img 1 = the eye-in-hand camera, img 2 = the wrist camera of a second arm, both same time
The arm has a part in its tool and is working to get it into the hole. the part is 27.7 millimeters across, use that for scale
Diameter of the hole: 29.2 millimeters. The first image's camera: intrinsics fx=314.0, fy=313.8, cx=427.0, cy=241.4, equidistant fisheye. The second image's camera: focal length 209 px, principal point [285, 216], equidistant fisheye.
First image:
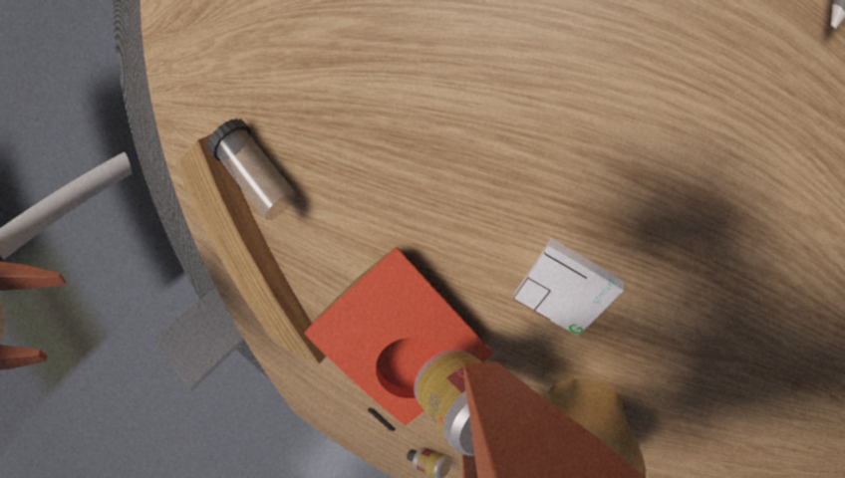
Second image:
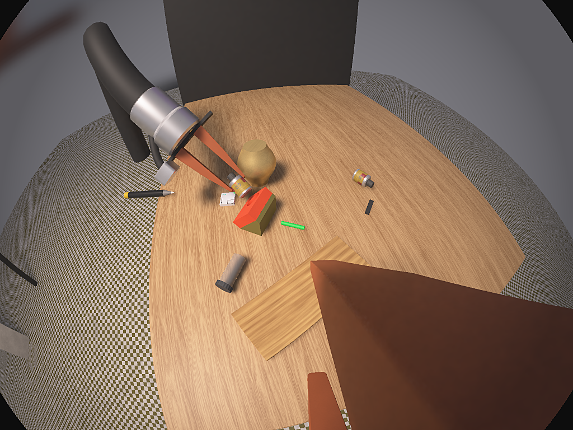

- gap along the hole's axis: 11.9 mm
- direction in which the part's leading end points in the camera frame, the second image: [0.67, 0.74, 0.07]
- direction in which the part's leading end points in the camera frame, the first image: [-0.40, -0.10, 0.91]
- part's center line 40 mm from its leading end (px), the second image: [231, 176]
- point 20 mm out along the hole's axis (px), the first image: [413, 392]
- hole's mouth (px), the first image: [410, 369]
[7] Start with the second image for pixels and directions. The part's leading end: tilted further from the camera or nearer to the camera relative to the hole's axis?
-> nearer
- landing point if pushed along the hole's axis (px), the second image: [252, 198]
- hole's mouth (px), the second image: [252, 199]
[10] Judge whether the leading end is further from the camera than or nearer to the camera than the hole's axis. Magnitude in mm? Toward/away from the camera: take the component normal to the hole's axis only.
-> further, 12.9 mm
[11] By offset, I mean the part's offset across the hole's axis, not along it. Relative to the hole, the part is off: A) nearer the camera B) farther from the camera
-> B
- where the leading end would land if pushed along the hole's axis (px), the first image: [440, 366]
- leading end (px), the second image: [247, 193]
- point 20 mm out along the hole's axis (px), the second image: [244, 191]
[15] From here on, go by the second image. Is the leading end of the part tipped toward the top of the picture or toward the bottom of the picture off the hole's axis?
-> down
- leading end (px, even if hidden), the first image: [445, 378]
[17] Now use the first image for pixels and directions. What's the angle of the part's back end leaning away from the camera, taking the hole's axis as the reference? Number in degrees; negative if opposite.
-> 8
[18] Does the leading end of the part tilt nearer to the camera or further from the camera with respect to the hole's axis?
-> nearer
